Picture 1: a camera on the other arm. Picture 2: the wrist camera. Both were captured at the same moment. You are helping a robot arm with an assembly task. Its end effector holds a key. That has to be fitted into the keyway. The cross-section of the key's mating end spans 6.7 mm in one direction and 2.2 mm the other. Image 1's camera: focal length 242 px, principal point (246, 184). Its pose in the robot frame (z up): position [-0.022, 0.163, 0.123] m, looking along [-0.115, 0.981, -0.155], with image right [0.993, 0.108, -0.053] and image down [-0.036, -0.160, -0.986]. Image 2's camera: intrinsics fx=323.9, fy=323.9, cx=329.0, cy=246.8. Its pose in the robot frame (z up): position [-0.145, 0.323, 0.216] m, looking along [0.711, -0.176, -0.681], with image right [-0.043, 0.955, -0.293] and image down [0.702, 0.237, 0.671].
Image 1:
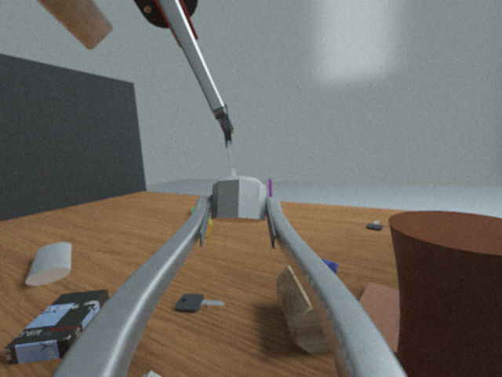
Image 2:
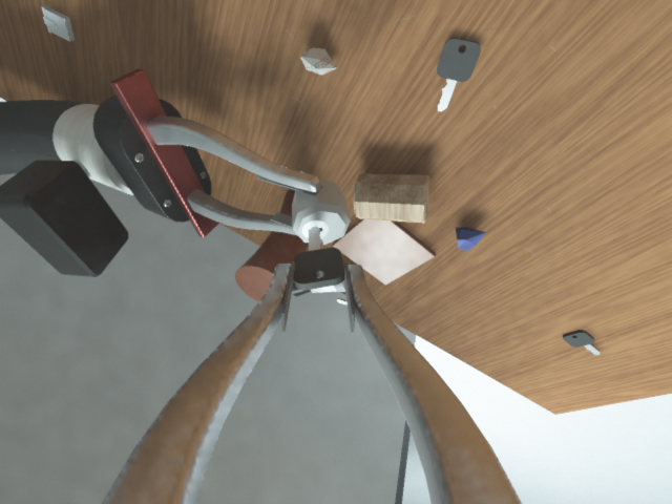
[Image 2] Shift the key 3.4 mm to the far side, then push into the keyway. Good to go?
Not yet. Swing the key's rear end 10.5° to the far side, pivoting on its tip. Then make that move, and guide it straight in.
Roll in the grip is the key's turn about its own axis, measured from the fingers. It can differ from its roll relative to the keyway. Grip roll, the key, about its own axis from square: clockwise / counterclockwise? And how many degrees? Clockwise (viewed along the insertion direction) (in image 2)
9.8° counterclockwise
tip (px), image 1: (233, 176)
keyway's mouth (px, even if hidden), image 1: (240, 180)
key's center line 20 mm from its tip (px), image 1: (228, 141)
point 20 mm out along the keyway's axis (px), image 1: (241, 144)
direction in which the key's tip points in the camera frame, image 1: [0.16, 0.96, -0.23]
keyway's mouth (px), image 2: (315, 230)
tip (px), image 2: (315, 228)
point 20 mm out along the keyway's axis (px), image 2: (319, 261)
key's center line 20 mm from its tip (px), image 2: (317, 254)
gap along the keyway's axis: 2.2 mm
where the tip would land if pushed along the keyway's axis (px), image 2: (314, 225)
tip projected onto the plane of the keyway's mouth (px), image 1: (233, 180)
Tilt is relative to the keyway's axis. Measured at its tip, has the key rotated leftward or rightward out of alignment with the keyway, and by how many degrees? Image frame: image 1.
Rightward, 10.5°
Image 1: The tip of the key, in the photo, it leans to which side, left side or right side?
right
